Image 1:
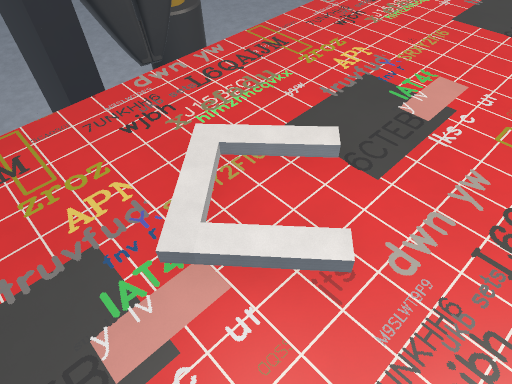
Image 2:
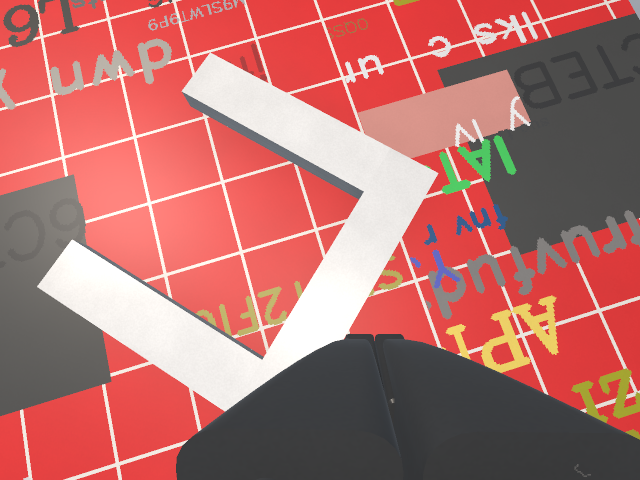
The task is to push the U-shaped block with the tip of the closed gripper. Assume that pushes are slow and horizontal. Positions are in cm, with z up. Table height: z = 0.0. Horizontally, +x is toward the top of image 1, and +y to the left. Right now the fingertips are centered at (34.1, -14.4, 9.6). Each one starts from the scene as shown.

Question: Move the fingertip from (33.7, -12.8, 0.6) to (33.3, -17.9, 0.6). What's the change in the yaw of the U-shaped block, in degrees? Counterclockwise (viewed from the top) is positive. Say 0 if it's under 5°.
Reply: -10

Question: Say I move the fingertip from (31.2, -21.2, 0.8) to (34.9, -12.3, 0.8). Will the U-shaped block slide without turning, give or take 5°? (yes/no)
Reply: yes

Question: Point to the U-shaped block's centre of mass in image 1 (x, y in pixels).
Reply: (244, 185)
